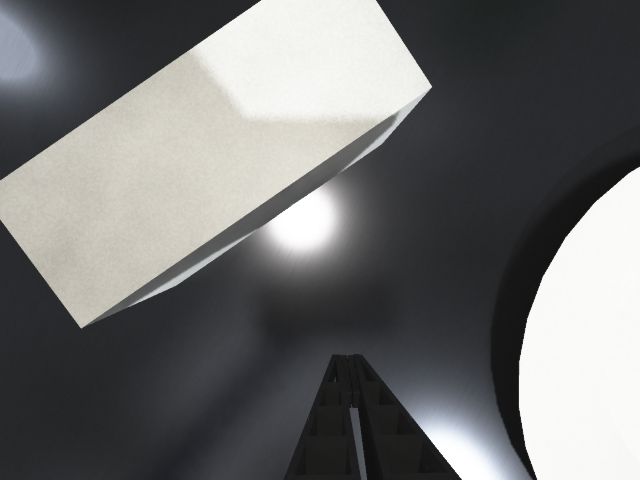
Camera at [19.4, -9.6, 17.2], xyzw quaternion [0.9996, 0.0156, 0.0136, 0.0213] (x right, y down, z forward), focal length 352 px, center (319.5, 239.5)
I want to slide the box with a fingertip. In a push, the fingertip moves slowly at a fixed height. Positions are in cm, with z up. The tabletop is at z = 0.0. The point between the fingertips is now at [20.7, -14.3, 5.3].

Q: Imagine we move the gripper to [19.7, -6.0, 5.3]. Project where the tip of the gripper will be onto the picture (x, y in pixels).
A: [324, 117]

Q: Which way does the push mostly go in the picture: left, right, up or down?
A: up

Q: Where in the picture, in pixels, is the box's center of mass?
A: [235, 162]

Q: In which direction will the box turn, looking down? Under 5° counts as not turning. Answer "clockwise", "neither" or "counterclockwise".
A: counterclockwise
